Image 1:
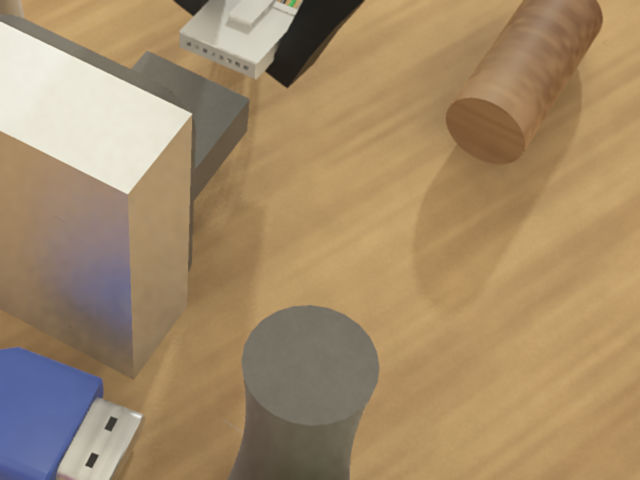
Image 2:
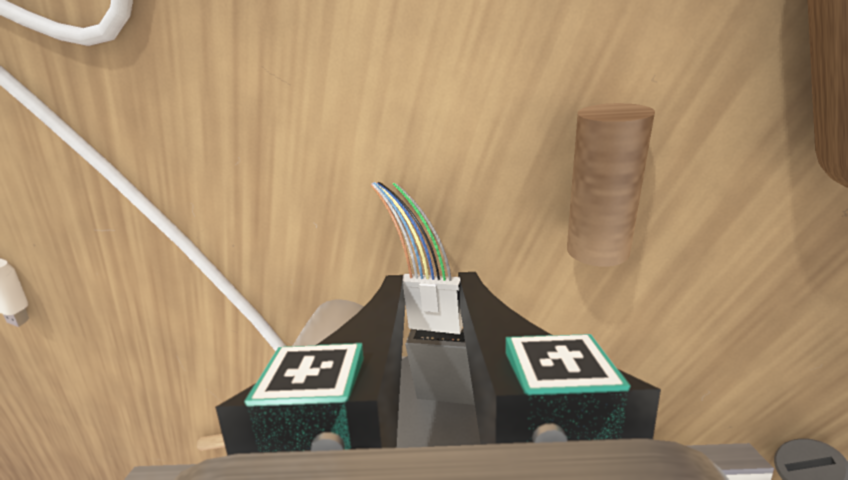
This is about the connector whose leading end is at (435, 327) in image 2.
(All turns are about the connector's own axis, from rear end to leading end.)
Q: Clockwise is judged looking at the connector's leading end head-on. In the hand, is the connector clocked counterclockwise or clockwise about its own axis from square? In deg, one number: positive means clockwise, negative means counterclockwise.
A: -18
